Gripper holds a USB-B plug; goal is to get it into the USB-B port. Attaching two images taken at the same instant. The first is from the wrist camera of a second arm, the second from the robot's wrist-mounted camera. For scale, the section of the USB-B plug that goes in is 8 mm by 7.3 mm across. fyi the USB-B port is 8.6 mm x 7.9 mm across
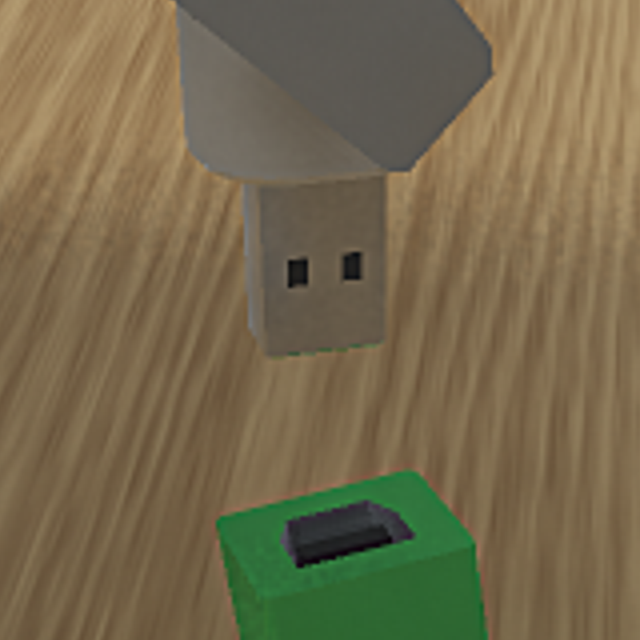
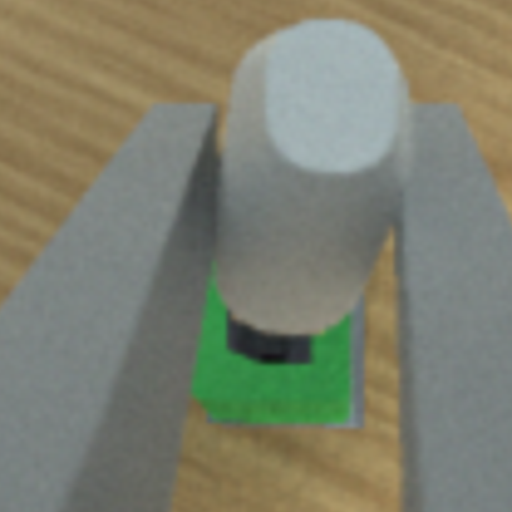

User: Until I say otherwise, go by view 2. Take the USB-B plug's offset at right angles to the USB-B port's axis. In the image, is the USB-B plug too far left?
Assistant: No
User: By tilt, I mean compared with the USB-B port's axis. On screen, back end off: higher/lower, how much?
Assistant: Higher, 5.9°
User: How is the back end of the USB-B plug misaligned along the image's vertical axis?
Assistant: Tilted up
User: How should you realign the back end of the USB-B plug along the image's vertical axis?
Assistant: Tilt it down
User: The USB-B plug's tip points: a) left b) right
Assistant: a
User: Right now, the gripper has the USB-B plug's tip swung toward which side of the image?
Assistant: Left
